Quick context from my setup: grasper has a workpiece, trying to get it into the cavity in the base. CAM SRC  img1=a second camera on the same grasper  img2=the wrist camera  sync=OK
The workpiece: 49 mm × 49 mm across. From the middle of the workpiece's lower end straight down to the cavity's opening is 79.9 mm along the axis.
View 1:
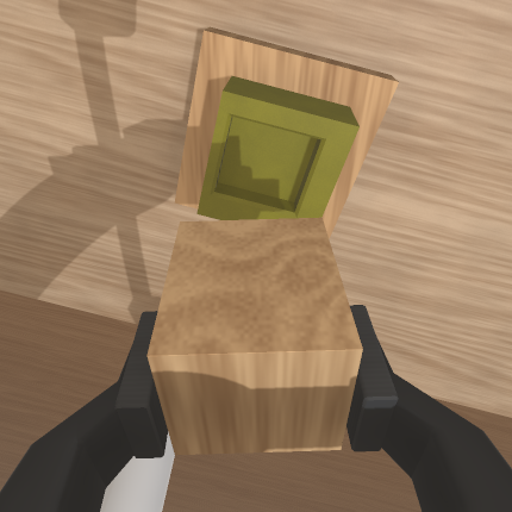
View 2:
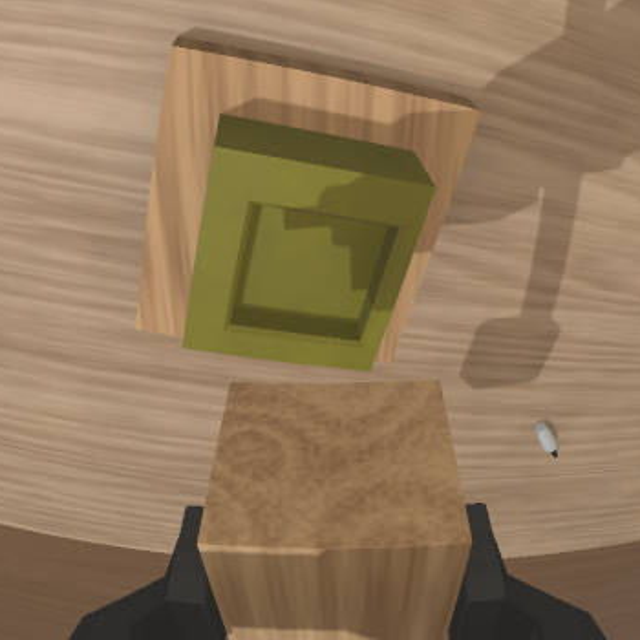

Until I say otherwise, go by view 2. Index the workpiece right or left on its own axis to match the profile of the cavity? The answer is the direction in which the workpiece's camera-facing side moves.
Right
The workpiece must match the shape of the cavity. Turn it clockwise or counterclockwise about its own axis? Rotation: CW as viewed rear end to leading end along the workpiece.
Clockwise
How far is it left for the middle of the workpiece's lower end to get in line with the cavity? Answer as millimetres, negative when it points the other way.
-0.6
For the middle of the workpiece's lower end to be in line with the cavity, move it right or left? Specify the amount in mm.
Right, 0.6 mm
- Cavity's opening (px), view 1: (264, 168)
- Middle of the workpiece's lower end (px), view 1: (252, 270)
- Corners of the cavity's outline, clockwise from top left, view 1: (231, 117), (321, 141), (294, 214), (213, 193)
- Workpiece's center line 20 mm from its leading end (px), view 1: (254, 317)
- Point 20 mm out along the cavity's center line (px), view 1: (262, 186)
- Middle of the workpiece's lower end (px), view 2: (336, 452)
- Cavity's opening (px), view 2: (311, 281)
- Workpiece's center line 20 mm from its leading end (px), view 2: (336, 513)
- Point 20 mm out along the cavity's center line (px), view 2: (316, 314)
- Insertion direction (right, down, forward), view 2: [-0.12, -0.43, 0.89]
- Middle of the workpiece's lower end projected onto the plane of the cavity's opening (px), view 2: (310, 282)
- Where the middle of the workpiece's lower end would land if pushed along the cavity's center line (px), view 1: (265, 168)
